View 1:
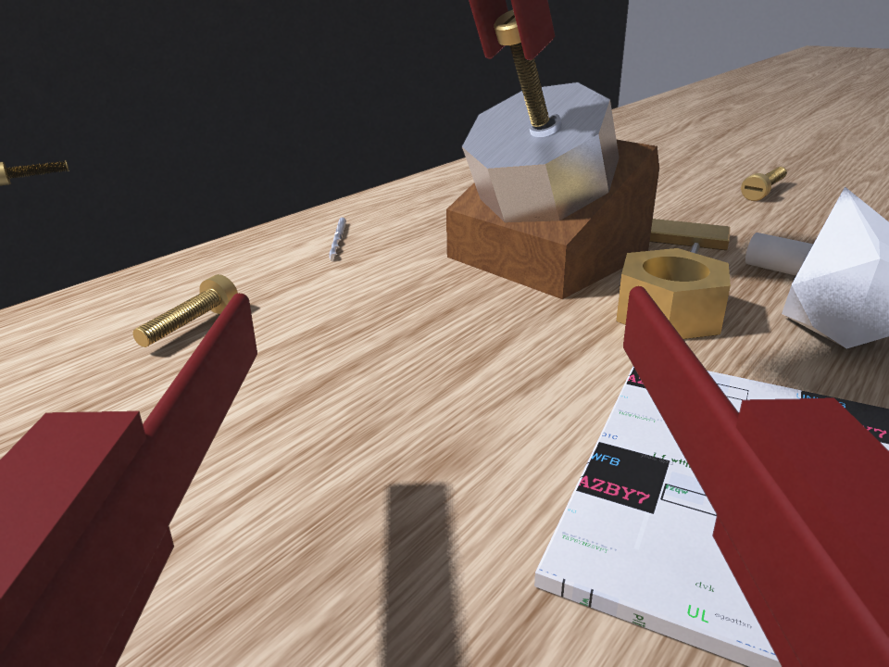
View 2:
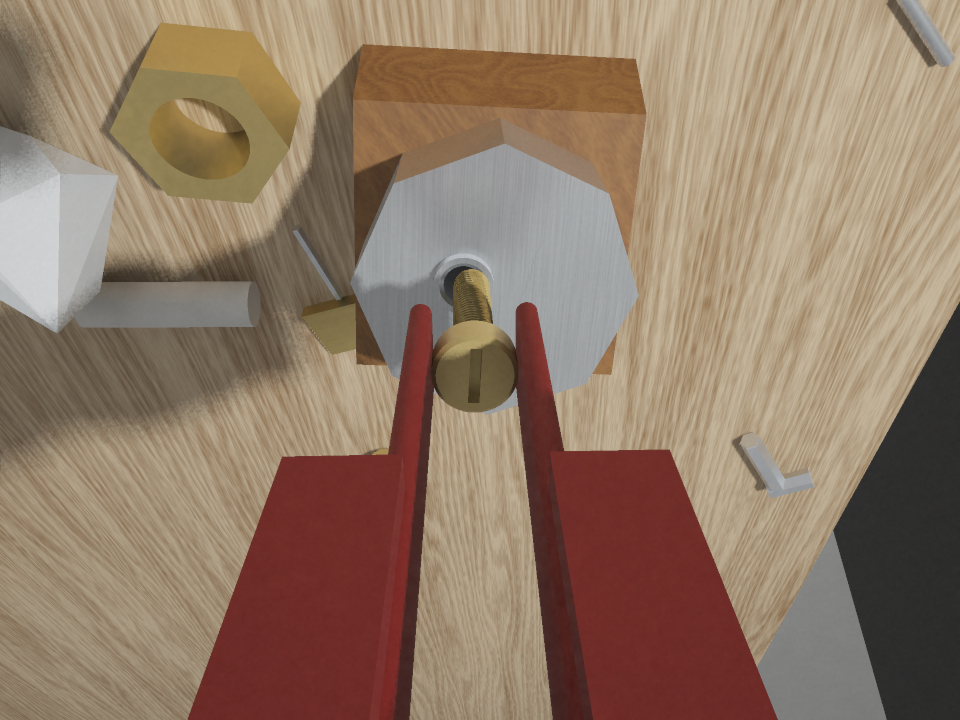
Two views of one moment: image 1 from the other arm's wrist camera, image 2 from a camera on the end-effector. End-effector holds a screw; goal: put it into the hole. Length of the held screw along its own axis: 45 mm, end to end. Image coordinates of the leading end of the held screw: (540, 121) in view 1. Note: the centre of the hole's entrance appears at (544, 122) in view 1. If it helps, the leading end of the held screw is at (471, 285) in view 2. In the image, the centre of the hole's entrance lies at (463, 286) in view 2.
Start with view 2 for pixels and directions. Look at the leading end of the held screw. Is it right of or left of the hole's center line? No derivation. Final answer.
right

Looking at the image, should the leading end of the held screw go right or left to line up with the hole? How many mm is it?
1.7 mm left

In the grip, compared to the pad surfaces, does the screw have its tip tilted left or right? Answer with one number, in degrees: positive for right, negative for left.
-1

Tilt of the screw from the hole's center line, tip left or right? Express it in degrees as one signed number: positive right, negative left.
-1

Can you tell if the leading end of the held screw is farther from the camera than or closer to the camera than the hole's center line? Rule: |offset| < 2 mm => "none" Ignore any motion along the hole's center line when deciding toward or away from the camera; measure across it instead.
none

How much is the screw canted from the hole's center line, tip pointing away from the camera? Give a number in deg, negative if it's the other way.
+1
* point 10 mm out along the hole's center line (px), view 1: (539, 100)
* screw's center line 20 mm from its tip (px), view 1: (528, 77)
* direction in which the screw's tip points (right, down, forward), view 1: [0.33, 0.65, 0.68]
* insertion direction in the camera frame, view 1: [0.32, 0.66, 0.69]
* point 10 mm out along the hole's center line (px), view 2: (463, 303)
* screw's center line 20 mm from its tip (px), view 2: (472, 320)
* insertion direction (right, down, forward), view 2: [-0.01, -0.44, 0.90]
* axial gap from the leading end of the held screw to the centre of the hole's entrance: 0.2 mm
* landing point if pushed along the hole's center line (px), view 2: (471, 285)
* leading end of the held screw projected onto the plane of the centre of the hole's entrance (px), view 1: (540, 122)

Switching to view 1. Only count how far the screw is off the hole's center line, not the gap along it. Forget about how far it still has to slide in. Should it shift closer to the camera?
Yes

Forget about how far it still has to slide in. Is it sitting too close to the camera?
No
